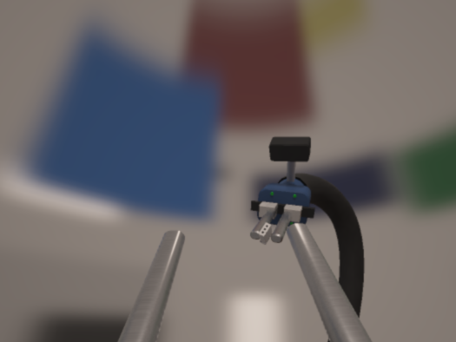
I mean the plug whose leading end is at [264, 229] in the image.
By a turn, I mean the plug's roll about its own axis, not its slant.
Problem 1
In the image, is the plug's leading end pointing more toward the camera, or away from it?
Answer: Toward
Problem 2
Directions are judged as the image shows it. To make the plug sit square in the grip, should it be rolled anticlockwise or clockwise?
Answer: Anticlockwise
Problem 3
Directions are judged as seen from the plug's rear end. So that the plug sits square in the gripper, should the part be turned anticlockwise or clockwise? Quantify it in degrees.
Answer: 19° clockwise
